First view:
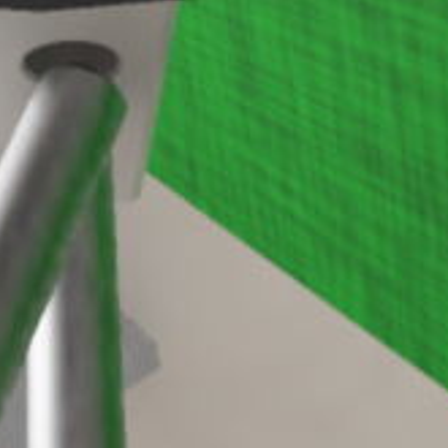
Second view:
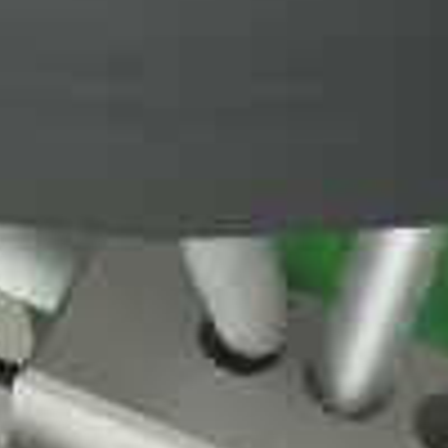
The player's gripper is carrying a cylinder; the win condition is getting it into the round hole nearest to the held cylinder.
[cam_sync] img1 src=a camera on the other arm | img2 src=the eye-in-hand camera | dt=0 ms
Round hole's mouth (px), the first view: [71, 65]
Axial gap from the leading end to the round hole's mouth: 1.3 mm
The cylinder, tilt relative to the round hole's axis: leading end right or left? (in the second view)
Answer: Right
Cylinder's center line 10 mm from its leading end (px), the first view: [46, 180]
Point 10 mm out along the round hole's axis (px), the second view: [256, 280]
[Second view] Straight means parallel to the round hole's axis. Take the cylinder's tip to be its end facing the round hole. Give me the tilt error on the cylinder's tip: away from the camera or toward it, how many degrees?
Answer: Away from the camera, 22°
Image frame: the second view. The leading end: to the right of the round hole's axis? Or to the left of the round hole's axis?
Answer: Right
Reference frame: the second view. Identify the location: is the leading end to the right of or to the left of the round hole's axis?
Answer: Right
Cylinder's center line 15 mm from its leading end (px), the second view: [243, 281]
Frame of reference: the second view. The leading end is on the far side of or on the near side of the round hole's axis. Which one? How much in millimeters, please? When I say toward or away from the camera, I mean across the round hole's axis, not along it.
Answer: 1.5 mm to the far side
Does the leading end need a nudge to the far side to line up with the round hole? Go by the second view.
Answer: No
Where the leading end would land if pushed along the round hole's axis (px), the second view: [254, 326]
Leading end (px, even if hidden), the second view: [256, 320]
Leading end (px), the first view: [90, 81]
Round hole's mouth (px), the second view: [242, 336]
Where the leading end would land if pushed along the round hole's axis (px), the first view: [89, 68]
